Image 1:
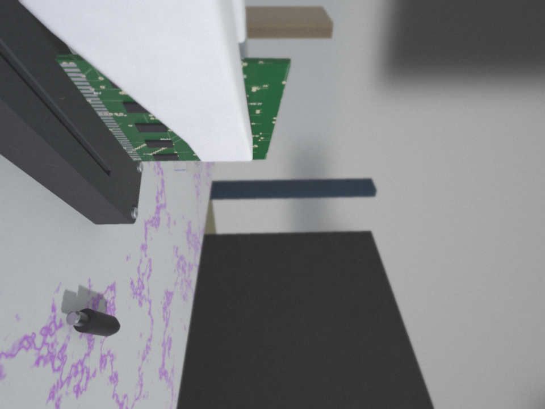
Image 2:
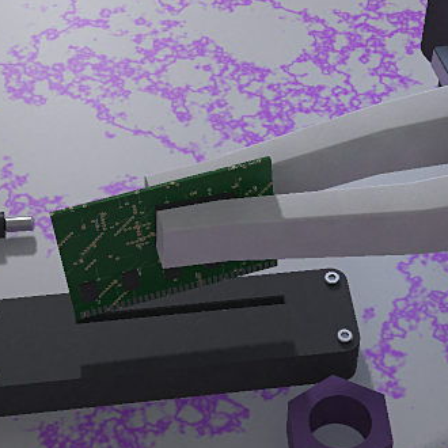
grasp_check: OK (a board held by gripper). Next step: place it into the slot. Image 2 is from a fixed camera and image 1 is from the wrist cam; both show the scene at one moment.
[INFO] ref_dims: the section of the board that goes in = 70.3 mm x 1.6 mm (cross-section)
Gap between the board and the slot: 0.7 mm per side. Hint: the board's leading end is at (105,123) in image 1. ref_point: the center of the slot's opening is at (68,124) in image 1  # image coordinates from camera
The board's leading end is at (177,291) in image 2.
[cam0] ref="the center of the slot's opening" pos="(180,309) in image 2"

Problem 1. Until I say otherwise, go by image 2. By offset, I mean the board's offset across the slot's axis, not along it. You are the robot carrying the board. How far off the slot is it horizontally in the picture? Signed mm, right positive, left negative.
-0.9 mm
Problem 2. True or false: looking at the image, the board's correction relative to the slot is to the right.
True
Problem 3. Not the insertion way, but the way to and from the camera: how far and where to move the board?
1.1 mm farther from the camera
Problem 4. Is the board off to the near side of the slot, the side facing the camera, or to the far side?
near
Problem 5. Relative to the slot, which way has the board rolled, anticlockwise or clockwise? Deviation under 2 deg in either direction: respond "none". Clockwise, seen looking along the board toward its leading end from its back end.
Anticlockwise
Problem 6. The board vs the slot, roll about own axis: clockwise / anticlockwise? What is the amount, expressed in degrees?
Anticlockwise, 9 deg
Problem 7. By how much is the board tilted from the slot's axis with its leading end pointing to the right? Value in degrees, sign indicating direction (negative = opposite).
4
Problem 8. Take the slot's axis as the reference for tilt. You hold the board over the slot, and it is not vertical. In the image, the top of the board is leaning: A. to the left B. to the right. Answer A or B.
A
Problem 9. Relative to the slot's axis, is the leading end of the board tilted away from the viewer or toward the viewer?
Away
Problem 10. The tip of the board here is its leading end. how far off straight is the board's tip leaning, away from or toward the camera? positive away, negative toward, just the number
+3°
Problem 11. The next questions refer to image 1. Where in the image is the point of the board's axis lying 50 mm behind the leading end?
(255,122)
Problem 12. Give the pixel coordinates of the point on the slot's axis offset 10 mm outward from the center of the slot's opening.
(99,124)
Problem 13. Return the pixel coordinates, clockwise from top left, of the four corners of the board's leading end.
(58,57), (132,157), (132,160), (57,63)
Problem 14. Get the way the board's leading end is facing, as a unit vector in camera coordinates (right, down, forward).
[-0.99, 0.03, -0.12]
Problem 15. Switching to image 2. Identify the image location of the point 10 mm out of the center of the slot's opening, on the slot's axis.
(180,291)
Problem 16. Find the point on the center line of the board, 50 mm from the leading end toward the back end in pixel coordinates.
(163,199)
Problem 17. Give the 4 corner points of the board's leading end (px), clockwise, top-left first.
(79,315), (272,263), (273,267), (80,319)
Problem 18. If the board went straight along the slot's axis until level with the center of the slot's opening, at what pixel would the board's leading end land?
(178,312)
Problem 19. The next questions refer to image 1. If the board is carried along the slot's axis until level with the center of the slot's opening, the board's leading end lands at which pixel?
(70,123)
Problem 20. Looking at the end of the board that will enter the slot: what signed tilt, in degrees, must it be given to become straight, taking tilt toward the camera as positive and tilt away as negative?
-5°
